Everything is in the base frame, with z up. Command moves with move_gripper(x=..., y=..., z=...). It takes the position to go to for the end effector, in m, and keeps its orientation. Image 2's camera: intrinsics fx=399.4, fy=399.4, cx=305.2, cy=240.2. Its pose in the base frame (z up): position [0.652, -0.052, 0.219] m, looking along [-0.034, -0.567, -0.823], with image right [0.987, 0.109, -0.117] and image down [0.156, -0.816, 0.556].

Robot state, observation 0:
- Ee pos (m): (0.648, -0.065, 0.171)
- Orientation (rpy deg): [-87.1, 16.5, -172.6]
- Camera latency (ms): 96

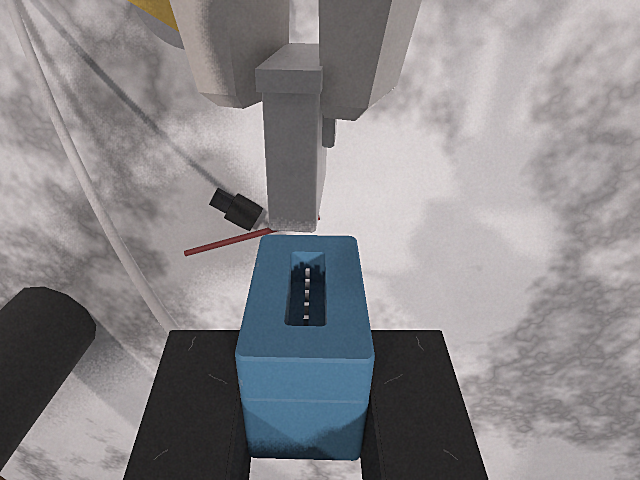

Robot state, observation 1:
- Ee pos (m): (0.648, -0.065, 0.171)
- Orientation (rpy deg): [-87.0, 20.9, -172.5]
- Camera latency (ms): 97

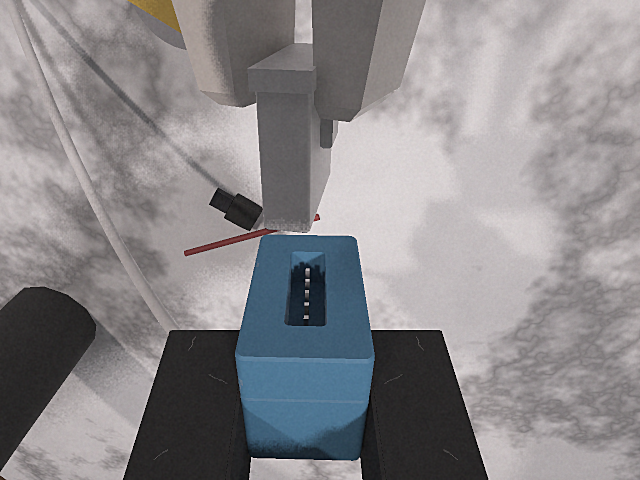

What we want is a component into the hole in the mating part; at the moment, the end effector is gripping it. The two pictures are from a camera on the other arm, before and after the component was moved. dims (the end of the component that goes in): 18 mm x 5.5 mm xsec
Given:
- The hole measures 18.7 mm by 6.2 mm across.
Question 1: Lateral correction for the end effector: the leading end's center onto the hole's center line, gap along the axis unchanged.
move_gripper(x=0.649, y=-0.065, z=0.168)
